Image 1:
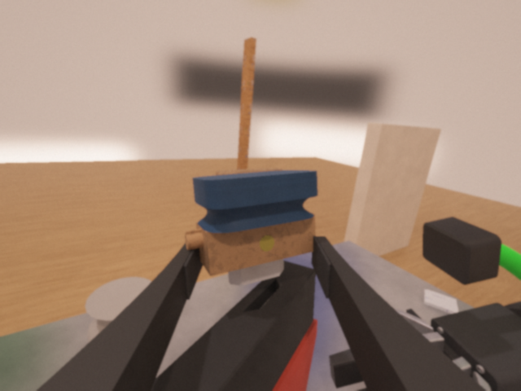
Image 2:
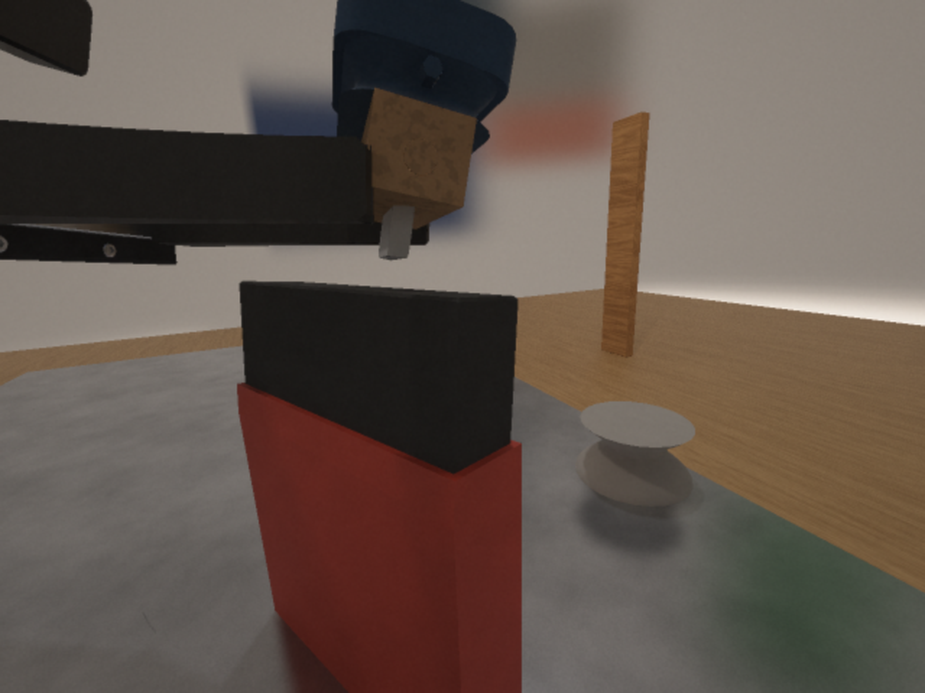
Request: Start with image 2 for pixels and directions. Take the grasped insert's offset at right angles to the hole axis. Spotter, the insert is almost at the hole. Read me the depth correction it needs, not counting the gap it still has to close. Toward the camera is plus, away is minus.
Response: +2.9 mm
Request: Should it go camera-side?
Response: Yes.
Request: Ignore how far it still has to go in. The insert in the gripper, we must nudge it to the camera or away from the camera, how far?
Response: To the camera, 2.9 mm.
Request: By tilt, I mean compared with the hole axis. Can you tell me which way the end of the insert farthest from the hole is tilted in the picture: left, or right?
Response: Right
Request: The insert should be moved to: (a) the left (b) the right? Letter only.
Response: a
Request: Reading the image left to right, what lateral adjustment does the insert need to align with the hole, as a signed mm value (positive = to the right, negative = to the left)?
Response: -1.1 mm
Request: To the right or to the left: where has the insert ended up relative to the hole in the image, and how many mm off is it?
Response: To the right, 1.1 mm
